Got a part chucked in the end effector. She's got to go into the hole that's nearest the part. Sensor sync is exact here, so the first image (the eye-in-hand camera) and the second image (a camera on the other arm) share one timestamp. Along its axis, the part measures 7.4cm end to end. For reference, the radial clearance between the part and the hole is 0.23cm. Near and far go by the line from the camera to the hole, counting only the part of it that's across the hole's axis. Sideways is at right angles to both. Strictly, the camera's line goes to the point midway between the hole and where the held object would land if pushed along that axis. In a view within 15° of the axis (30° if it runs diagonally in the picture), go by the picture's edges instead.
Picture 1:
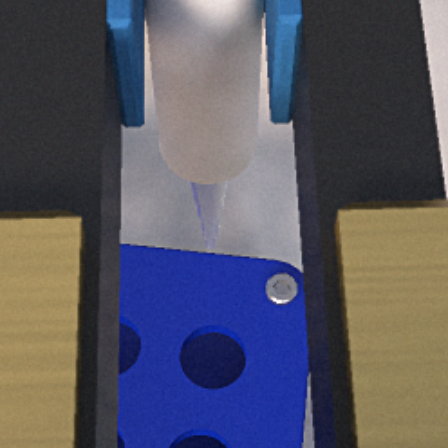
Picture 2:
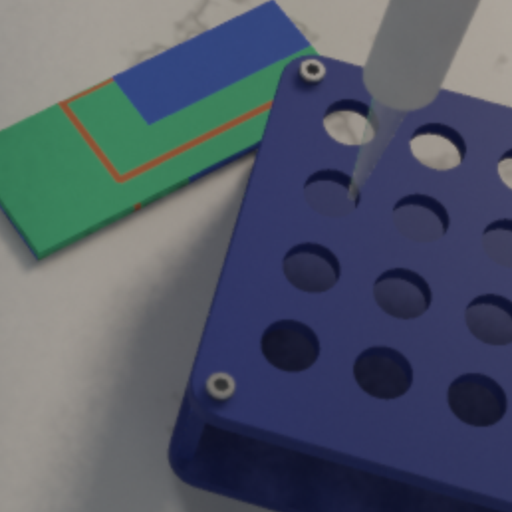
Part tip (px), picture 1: (210, 244)
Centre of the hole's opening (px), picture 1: (213, 356)
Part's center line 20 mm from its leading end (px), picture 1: (208, 171)
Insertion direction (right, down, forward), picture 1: [0.00, 0.50, 0.87]
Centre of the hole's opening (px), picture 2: (290, 345)
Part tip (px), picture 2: (351, 196)
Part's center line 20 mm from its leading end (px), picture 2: (387, 112)
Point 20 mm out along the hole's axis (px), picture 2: (315, 286)
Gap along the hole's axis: 44.7 mm
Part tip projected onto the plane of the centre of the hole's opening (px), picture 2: (290, 342)
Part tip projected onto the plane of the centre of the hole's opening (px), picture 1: (213, 360)
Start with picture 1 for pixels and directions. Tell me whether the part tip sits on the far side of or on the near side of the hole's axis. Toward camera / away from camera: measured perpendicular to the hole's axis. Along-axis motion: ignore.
Near side
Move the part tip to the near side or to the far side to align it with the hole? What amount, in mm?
Far side, 0.7 mm
